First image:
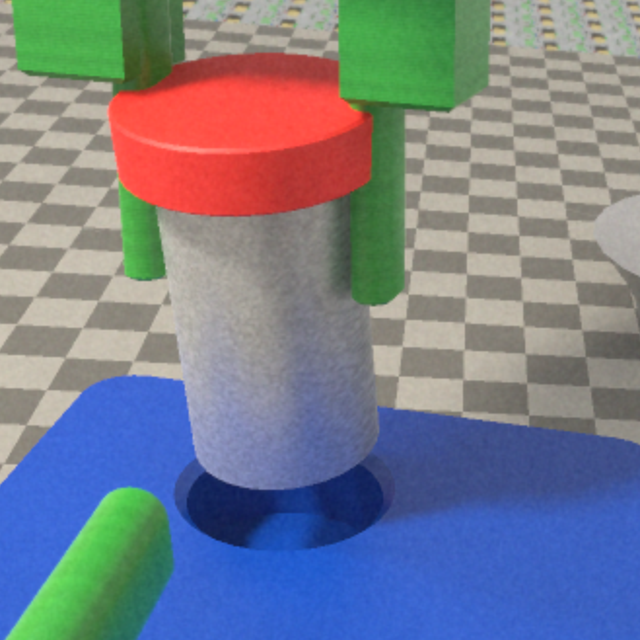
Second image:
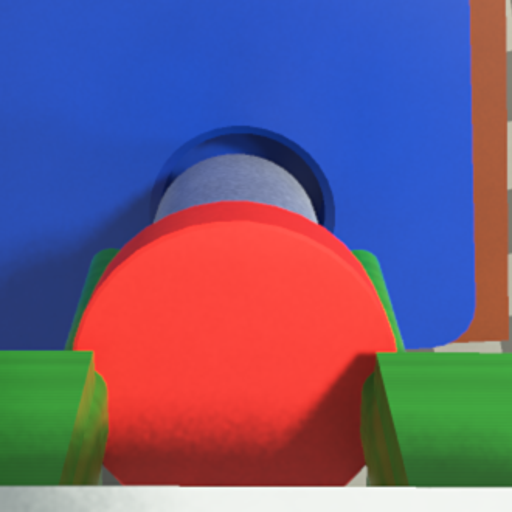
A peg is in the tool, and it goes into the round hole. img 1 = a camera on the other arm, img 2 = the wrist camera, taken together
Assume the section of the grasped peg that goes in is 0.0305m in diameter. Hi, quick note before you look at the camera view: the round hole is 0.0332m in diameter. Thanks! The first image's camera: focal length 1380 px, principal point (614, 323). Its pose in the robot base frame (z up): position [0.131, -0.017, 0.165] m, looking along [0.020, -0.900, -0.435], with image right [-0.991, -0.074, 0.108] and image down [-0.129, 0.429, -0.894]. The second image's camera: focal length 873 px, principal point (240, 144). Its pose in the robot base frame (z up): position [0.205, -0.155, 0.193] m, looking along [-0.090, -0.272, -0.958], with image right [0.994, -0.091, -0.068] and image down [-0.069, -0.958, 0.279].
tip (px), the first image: (288, 434)
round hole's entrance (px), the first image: (286, 487)
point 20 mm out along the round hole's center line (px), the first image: (287, 385)
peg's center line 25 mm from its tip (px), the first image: (272, 305)
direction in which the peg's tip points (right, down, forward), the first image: [-0.02, 0.86, 0.50]
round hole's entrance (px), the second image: (241, 215)
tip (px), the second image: (235, 233)
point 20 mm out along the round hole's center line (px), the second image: (234, 256)
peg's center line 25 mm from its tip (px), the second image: (235, 279)
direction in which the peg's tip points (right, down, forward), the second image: [0.00, -0.19, 0.98]
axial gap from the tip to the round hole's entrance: 0.011 m
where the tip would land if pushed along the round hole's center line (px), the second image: (239, 213)
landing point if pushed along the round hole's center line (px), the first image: (287, 489)
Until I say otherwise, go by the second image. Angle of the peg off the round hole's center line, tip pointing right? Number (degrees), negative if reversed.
-3.1
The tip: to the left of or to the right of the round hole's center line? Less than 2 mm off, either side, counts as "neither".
neither
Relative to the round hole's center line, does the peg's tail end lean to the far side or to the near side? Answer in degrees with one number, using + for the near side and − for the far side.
5.8
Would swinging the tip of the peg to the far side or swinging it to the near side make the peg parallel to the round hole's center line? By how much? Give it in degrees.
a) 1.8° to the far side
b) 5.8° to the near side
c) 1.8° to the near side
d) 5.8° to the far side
b
